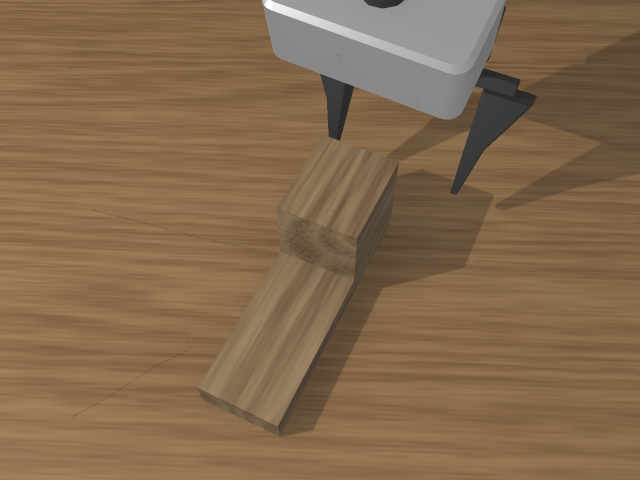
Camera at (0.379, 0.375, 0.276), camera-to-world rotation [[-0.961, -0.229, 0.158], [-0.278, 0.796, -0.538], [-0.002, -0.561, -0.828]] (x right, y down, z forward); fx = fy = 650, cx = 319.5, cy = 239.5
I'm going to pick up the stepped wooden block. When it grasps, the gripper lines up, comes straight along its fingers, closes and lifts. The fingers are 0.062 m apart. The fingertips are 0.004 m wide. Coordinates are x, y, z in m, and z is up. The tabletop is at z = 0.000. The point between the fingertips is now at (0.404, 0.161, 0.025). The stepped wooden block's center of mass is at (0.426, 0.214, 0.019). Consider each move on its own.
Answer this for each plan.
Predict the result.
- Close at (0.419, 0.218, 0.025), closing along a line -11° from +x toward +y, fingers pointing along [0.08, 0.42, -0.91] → It's held firmly, and lifts cleanly.
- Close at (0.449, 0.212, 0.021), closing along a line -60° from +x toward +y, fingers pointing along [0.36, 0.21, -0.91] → It slips out as the fingers close.
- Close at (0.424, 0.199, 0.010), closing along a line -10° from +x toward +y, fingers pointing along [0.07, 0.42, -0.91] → It's held firmly, and lifts cleanly.
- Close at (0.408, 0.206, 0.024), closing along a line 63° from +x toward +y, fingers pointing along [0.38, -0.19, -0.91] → It slips out as the fingers close.
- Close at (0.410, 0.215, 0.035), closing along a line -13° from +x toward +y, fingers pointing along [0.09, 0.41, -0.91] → A finger hits the stepped wooden block on the way in.
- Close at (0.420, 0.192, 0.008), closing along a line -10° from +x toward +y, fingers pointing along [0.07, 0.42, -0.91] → It's held firmly, and lifts cleanly.
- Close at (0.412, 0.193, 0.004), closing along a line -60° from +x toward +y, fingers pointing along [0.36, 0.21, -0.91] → It slips out as the fingers close.
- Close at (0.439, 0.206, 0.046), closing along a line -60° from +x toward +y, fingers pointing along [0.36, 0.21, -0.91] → It slips out of the fingers as they lift.
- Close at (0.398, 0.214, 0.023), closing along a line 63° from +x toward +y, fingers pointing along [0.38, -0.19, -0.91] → The fingers miss it, and close on air.
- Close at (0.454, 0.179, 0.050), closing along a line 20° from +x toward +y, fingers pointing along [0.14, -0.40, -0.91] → The fingers miss it, and close on air.
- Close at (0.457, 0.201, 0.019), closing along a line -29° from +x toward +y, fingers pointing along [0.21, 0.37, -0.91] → A finger hits the stepped wooden block on the way in.
